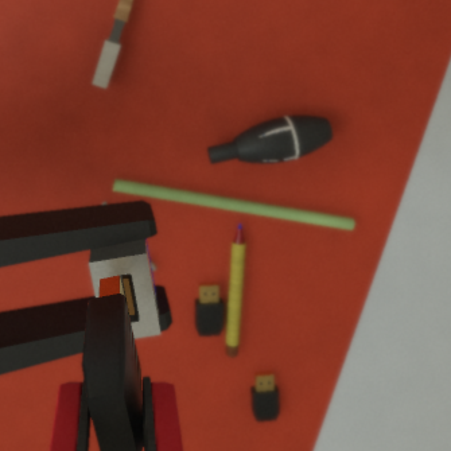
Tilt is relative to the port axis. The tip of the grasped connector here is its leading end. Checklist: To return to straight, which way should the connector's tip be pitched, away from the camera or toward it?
The tip should be pitched 2.6° away from the camera.
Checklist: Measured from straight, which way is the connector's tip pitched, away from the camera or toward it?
The tip is pitched 2.6° toward the camera.
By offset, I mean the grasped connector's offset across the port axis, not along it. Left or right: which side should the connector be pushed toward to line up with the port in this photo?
right
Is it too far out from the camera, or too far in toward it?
Too far in toward the camera, 5.2 mm.
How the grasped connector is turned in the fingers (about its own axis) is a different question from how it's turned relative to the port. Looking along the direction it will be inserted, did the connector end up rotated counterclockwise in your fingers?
Yes
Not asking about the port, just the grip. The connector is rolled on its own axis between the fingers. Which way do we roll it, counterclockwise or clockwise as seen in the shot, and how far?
Clockwise, 12.0°
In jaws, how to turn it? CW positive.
+12.0°
